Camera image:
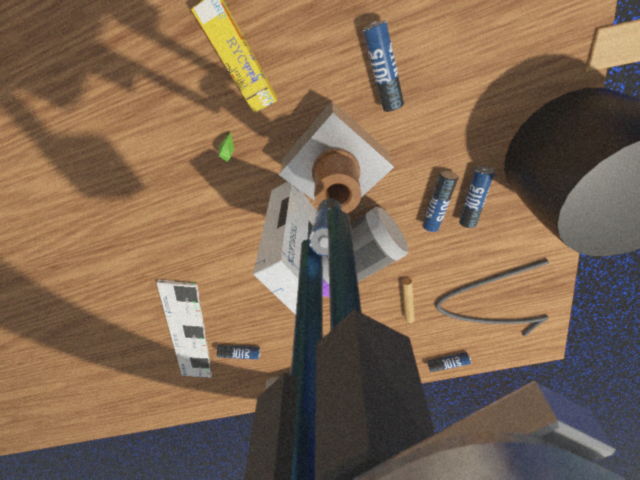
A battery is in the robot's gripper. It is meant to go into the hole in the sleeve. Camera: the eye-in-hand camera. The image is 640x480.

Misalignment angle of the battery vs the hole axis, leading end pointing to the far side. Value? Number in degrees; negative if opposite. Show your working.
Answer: If it were straight, the battery would be seen about 34° from end-on
It's seen about 16° from end-on
Its tail end leans 34 - 16 = 18° to the near side, so its leading end points to the far side
=> 18
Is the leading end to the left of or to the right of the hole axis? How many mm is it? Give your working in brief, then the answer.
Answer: Leading end at (329, 210), hole at (337, 195)
Gap along the axis ≈ 17.0 mm
Pushed straight in, it lands at (329, 194)
Its miss has a component of 8.3 px left
Scale that way ≈ 1.61 px/mm
Offset = 8.3 / 1.61 = 5.2 mm
=> Left, 5.2 mm
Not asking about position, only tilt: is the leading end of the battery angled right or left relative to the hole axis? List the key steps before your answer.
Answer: Leading end at (329, 210)
50 mm back along its center line: (325, 241)
If it were straight, that would be at (331, 269)
The difference has a component of 4.8 px left
At about 2.19 px/mm, that's 4.8 / 2.19 = 2.2 mm
Its tail end leans asin(2.2 / 50) = 3° that way, so its leading end points right
=> Right
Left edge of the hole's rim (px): (325, 196)
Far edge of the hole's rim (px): (338, 205)
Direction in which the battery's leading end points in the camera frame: [0.07, -0.36, 0.93]
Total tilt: 18°
